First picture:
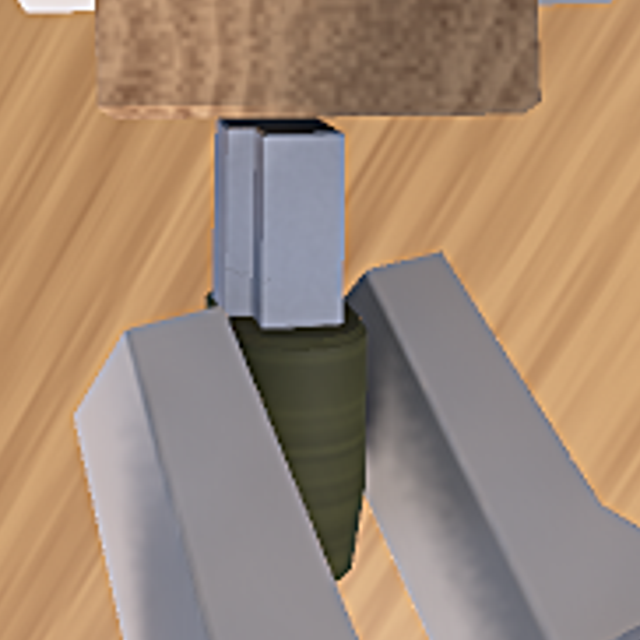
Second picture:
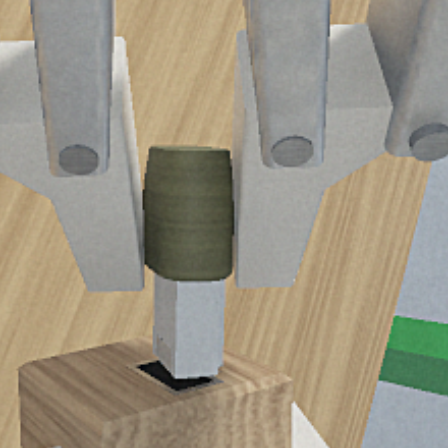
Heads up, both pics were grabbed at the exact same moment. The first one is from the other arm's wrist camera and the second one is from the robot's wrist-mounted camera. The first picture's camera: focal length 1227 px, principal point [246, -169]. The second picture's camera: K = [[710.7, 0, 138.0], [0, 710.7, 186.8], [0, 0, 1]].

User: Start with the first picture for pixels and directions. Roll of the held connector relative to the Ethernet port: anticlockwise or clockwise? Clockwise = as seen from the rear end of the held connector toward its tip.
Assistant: Clockwise
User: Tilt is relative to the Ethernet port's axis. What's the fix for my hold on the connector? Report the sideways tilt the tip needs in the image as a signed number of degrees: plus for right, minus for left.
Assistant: -2°
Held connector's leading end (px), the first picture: [286, 121]
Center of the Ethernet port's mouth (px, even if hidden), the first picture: [300, 99]
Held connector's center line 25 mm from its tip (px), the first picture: [281, 429]
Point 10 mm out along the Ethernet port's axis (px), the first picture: [303, 220]
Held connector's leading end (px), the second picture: [183, 364]
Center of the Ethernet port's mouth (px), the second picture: [173, 373]
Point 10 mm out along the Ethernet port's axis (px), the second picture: [172, 311]
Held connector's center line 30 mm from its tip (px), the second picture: [187, 171]
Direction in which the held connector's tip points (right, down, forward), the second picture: [-0.01, 0.99, 0.10]
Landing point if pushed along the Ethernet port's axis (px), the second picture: [183, 374]
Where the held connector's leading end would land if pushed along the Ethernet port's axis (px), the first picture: [285, 101]
